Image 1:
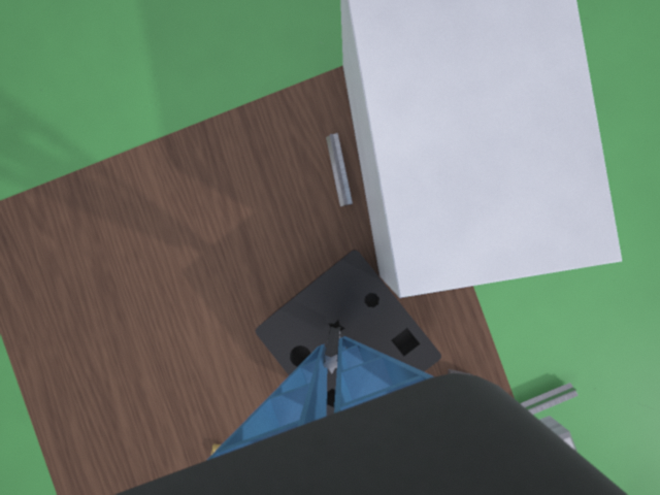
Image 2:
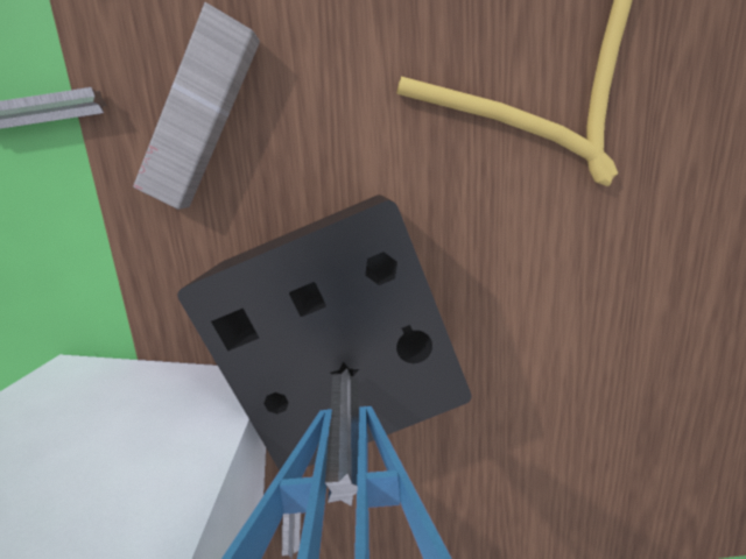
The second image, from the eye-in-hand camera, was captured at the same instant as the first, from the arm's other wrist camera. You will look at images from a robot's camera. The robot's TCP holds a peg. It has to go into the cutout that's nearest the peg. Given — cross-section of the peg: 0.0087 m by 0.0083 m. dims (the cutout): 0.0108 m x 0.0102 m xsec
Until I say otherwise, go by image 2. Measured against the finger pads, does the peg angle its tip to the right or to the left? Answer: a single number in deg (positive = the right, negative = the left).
-3
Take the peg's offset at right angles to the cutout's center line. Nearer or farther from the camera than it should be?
nearer
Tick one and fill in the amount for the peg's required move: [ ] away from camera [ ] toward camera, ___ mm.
Away from camera, 1.2 mm
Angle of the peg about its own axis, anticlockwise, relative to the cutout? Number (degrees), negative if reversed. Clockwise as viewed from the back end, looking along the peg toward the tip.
-18
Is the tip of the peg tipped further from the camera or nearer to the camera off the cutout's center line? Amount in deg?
0°
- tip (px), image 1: (336, 332)
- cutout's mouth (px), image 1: (335, 328)
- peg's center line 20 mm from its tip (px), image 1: (334, 343)
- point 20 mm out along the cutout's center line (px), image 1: (334, 337)
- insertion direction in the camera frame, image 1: [0.06, -0.01, 1.00]
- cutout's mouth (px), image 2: (344, 375)
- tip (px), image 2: (344, 380)
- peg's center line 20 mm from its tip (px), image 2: (344, 414)
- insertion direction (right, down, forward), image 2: [-0.06, -0.26, 0.96]
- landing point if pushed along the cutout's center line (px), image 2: (344, 372)
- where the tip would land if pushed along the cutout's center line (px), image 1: (336, 330)
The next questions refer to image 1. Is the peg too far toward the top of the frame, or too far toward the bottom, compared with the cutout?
Too far toward the bottom
